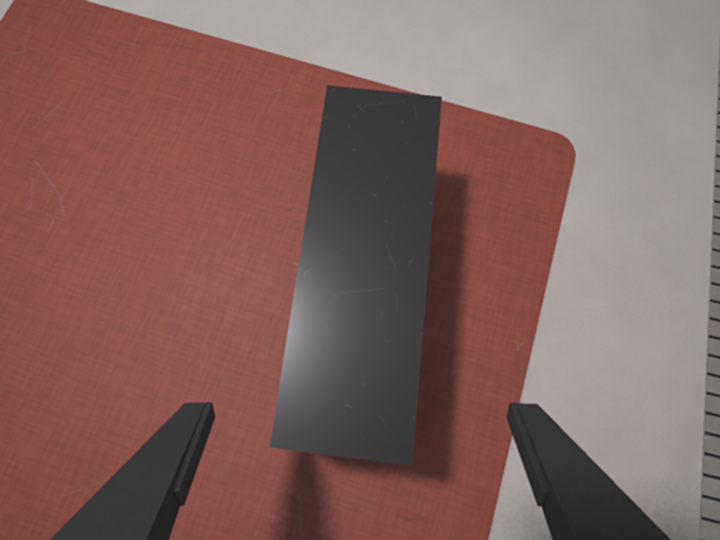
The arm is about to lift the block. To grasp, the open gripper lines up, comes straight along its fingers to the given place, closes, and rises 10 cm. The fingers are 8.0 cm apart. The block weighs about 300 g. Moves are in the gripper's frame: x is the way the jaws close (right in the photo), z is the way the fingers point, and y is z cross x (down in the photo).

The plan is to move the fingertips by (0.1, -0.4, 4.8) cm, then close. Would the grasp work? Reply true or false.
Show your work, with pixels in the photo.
Open fingertips: (252, 300) and (475, 301)
Their height above the table: 4.5 cm
Way in: clear.
The fingers overlap it by 2.6 cm from their tips.
Width at the pads: 4.4 cm
Once gripped, the pads press on it head-on.
Weight: about 300 g
Center of mass: (364, 277)
The pads can hold that.
Answer: true
